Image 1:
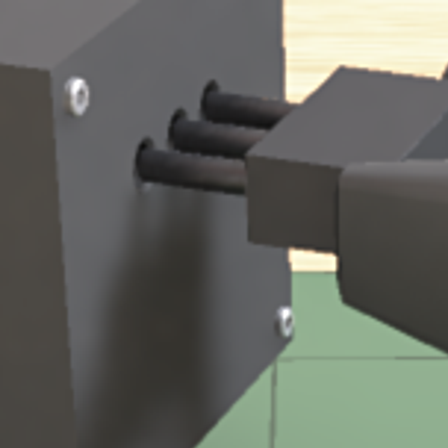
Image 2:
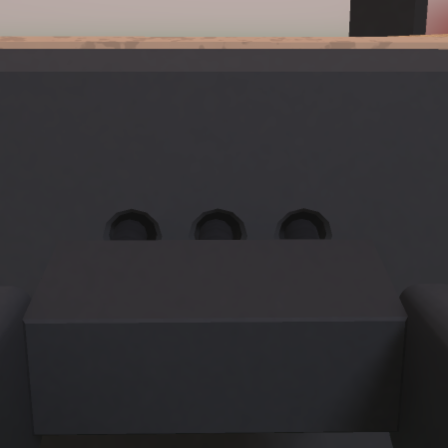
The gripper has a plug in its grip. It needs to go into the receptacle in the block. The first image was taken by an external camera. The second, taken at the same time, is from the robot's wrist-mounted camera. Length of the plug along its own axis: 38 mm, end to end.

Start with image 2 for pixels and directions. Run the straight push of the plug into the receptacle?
Yes. It's lined up and straight, so push it straight in.
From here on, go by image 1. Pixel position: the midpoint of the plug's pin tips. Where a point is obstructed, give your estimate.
(178, 135)
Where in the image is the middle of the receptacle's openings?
(178, 136)
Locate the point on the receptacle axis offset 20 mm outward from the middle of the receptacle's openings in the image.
(308, 153)
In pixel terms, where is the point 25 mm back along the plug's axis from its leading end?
(341, 158)
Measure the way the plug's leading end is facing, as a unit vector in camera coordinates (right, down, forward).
[-0.95, -0.18, 0.24]
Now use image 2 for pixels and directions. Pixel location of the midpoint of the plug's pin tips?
(215, 235)
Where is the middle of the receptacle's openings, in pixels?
(218, 236)
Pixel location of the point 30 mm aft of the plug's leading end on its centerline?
(216, 337)
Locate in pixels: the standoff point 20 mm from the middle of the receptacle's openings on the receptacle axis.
(218, 297)
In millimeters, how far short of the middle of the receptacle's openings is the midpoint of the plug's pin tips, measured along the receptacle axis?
0.2 mm
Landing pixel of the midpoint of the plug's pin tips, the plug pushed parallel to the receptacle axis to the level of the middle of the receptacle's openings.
(215, 234)
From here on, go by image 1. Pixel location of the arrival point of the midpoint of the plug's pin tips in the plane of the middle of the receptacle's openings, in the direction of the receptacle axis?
(177, 135)
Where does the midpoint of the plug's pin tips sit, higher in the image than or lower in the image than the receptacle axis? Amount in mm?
higher, 0.1 mm
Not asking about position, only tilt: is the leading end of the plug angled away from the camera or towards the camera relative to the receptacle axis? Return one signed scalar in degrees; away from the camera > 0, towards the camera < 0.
0
